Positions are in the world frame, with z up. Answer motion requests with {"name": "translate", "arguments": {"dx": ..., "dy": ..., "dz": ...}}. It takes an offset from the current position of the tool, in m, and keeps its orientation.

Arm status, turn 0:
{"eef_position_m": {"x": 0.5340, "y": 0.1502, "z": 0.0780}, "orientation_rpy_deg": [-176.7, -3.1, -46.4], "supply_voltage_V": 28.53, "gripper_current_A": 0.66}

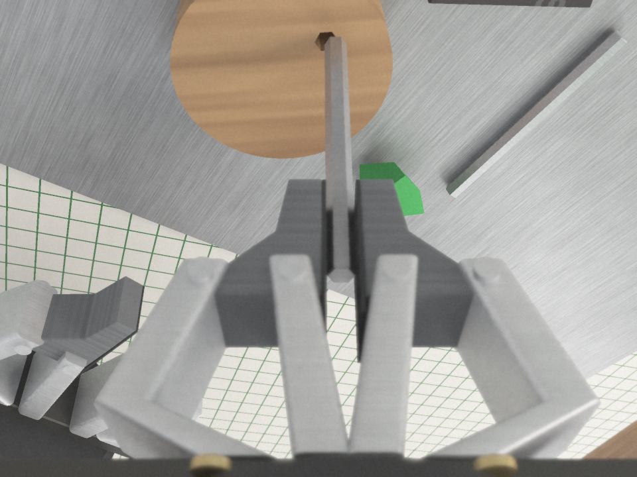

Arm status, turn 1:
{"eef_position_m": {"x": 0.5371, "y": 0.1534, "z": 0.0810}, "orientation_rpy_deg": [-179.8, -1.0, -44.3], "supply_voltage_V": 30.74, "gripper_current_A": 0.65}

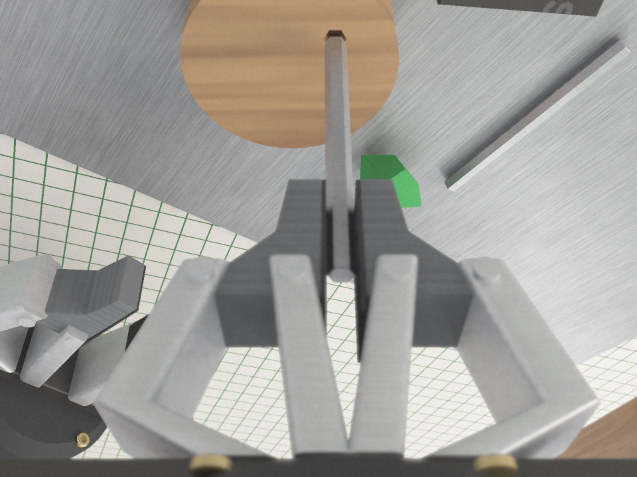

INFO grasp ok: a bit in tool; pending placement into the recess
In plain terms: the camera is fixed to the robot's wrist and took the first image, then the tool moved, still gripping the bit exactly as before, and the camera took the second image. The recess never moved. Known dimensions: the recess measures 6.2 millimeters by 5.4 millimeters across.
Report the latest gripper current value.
0.65 A

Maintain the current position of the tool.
{"name": "translate", "arguments": {"dx": 0.0000, "dy": 0.0000, "dz": 0.0000}}

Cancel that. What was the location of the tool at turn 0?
{"x": 0.5340, "y": 0.1502, "z": 0.0780}

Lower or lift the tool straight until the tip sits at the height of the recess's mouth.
{"name": "translate", "arguments": {"dx": 0.0000, "dy": 0.0000, "dz": -0.0054}}
